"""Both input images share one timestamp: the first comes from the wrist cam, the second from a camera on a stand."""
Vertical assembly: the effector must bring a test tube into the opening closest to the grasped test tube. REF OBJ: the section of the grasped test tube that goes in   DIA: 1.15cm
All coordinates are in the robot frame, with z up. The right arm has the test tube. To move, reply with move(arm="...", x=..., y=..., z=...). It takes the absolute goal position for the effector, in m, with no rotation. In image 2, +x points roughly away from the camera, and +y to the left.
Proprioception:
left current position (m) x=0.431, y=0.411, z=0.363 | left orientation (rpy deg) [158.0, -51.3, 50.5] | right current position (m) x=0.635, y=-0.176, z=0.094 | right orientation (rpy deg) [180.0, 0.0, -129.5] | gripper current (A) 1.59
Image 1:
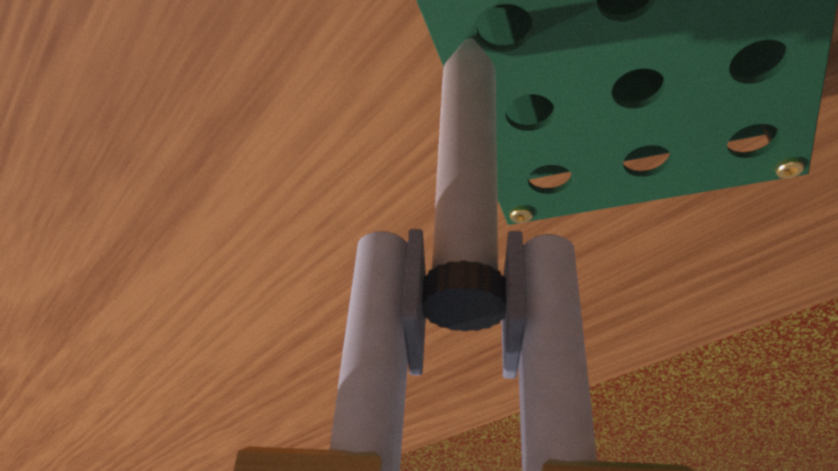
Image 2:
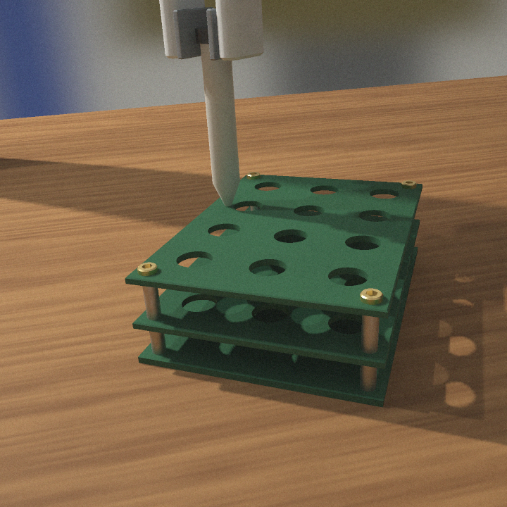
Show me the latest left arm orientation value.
[158.0, -51.3, 50.5]

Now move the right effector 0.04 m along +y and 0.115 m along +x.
move(arm="right", x=0.750, y=-0.136, z=0.094)
